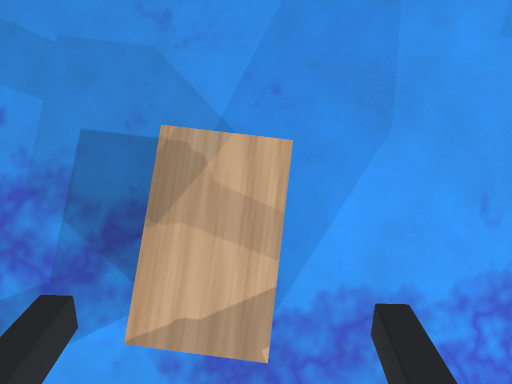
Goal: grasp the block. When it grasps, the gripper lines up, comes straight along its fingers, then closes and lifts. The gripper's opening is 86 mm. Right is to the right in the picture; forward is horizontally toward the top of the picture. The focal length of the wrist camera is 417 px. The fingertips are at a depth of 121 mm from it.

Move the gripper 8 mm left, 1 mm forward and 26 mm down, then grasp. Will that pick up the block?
Yes
